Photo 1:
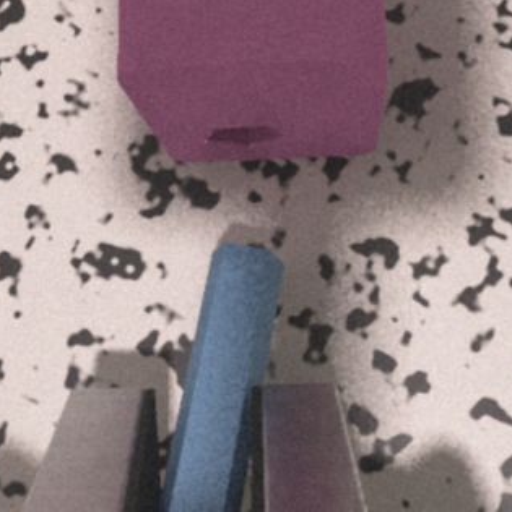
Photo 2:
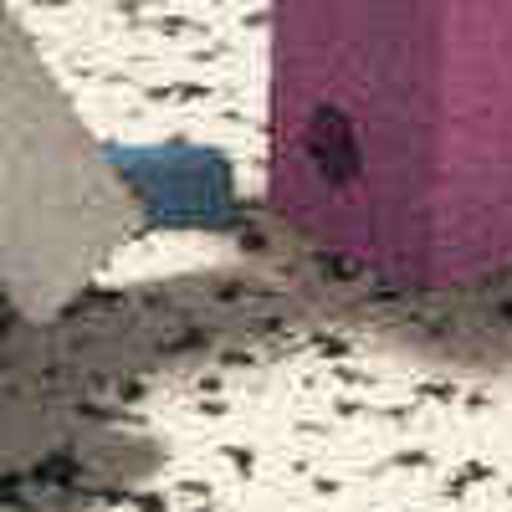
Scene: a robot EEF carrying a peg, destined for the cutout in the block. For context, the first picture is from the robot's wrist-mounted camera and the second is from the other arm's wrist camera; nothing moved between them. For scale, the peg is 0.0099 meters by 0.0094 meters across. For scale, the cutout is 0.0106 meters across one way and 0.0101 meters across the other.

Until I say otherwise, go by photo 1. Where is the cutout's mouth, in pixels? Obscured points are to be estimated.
(244, 137)
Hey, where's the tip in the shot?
(248, 255)
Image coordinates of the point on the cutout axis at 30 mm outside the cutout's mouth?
(250, 363)
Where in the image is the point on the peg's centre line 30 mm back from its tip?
(201, 492)
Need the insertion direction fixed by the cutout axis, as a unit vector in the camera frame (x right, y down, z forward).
[-0.03, -0.96, 0.28]
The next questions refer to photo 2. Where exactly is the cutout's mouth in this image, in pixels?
(330, 145)
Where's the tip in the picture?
(218, 188)
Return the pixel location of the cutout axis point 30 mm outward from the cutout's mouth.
(112, 208)
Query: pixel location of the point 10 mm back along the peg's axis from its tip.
(135, 191)
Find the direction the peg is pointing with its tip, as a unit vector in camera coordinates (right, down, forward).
[0.90, -0.05, 0.44]
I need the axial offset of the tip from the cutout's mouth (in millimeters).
15.9 mm
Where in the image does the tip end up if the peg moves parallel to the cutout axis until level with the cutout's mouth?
(330, 155)
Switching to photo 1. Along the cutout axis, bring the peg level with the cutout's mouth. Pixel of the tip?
(245, 139)
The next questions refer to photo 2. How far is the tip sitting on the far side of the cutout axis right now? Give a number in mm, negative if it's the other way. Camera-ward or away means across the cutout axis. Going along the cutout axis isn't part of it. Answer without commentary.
0.6
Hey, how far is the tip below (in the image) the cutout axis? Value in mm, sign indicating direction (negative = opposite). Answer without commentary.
1.0
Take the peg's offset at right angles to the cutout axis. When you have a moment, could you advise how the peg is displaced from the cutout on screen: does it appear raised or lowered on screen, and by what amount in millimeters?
Lowered, 1.0 mm
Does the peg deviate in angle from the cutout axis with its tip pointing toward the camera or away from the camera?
Toward
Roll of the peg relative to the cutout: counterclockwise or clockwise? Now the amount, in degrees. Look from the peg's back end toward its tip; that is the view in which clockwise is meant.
Clockwise, 4°
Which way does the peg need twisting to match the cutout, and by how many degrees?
Counterclockwise, 4°
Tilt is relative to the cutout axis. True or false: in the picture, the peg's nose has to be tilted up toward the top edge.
True
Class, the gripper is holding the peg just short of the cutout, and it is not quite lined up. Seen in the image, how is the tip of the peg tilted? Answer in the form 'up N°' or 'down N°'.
down 13°
